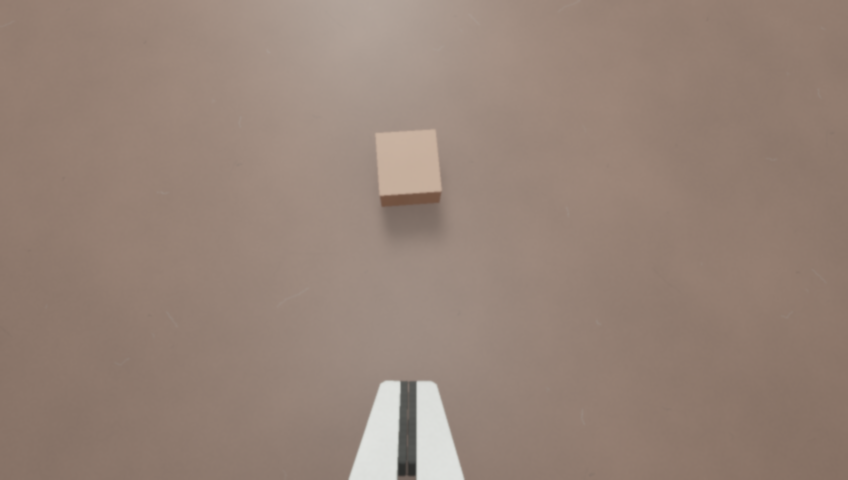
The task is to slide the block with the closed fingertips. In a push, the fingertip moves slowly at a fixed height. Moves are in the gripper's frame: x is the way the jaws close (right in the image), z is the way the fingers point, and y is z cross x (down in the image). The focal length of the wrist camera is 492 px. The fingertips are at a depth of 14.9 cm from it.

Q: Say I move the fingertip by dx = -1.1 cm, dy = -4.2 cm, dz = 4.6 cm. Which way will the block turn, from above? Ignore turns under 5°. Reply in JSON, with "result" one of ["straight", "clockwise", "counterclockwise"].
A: {"result": "clockwise"}

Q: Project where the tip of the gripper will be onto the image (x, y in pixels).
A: (380, 192)

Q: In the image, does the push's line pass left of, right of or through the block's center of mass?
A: Left of it
